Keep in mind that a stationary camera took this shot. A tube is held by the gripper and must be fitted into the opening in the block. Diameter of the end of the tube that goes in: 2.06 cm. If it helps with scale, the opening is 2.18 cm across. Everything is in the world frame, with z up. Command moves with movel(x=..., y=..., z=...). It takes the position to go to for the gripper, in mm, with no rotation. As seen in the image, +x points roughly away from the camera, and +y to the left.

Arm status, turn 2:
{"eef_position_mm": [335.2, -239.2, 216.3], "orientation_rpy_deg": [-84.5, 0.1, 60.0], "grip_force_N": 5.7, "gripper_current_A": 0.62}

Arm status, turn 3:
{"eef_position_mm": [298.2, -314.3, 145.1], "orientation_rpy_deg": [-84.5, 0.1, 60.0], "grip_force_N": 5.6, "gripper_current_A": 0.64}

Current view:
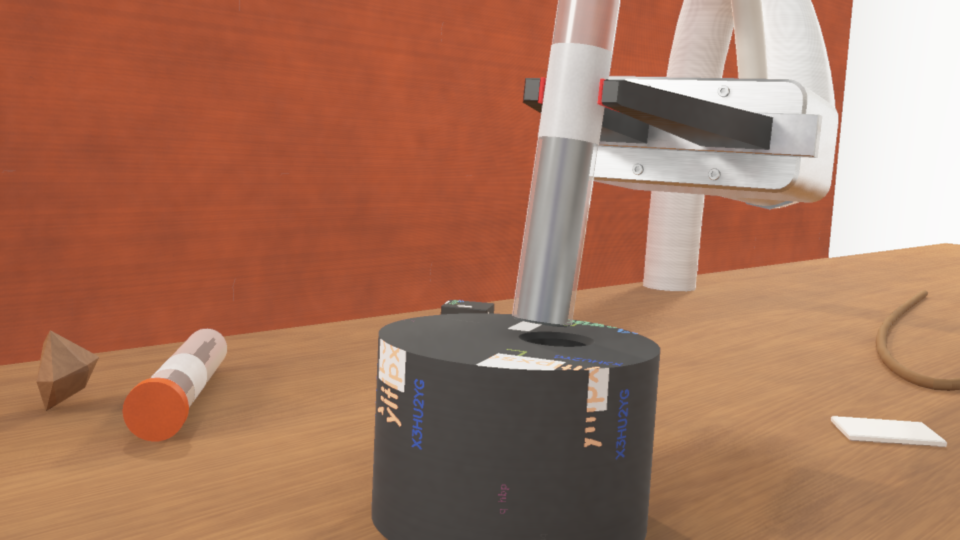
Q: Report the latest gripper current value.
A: 0.64 A
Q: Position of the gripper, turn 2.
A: [335.2, -239.2, 216.3]
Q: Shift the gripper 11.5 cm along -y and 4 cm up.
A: movel(x=298.2, y=-429.3, z=185.1)
